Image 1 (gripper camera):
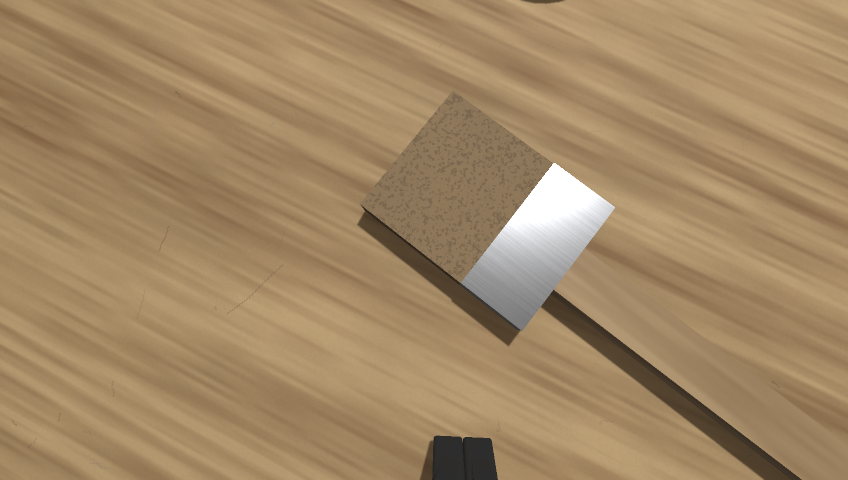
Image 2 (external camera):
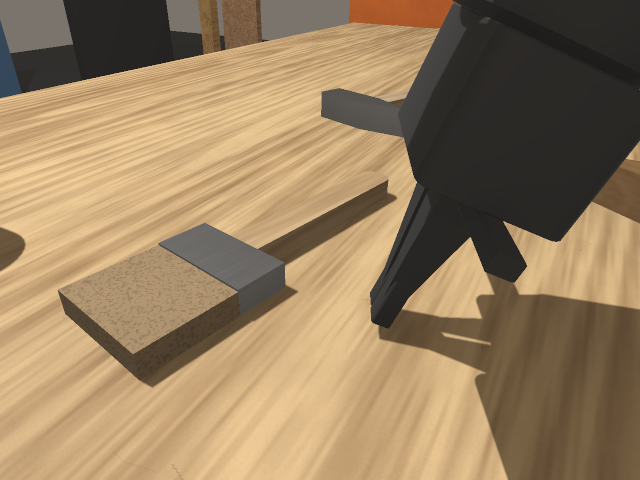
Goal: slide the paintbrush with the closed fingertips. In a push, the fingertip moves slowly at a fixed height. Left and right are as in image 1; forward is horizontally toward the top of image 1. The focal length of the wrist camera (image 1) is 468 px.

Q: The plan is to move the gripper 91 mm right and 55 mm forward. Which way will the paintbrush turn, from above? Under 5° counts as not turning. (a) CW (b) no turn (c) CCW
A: c

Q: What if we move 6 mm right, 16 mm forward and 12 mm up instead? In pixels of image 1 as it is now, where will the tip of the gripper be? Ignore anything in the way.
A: [481, 405]
